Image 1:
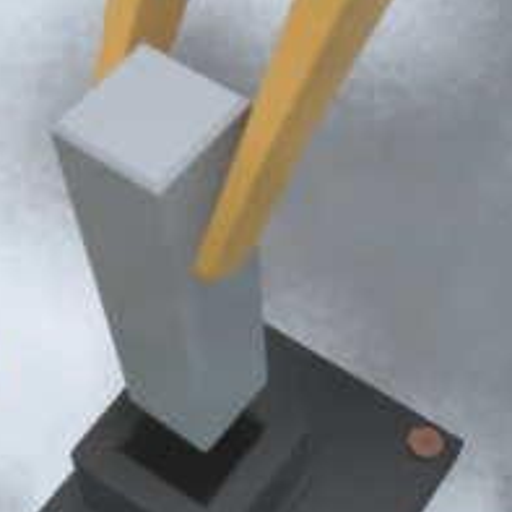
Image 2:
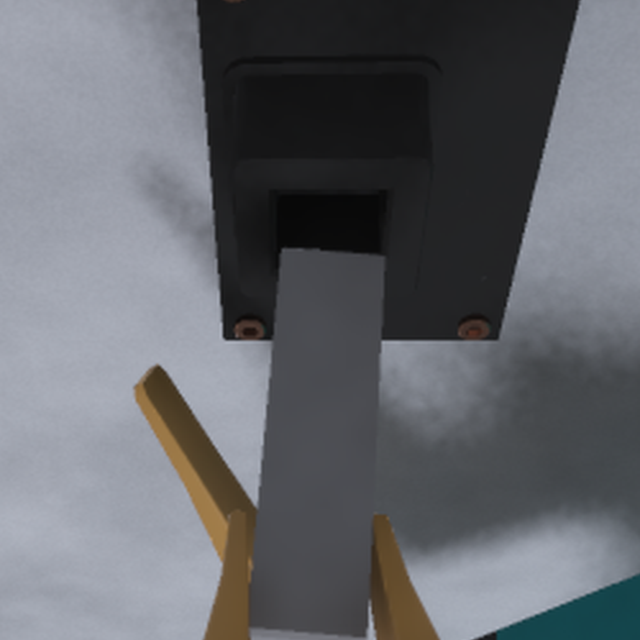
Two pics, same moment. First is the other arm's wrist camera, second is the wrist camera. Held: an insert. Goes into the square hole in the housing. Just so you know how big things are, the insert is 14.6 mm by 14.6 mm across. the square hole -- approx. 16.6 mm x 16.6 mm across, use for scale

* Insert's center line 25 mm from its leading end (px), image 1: [182, 300]

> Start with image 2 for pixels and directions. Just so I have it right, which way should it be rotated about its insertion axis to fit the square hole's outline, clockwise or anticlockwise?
Anticlockwise

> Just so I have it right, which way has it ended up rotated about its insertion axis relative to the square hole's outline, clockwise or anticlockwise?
Clockwise
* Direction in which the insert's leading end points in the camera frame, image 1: [0.08, 0.46, 0.89]

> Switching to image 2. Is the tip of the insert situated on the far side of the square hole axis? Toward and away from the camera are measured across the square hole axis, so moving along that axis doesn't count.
No

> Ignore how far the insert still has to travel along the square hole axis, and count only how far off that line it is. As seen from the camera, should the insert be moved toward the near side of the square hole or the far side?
far

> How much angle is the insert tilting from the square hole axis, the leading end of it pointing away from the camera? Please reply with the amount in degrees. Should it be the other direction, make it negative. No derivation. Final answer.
-2
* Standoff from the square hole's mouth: 11 mm
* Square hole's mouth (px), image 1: [192, 436]
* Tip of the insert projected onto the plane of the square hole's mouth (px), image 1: [200, 426]
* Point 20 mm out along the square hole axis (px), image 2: [329, 339]

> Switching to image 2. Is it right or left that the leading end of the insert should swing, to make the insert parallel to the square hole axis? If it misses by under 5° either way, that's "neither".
neither
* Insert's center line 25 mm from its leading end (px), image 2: [318, 427]
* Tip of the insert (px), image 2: [329, 281]
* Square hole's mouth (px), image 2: [329, 234]
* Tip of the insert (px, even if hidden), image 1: [198, 393]
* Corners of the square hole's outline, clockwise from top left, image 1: [181, 372], [265, 425], [204, 504], [119, 448]
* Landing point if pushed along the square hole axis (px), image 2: [329, 224]
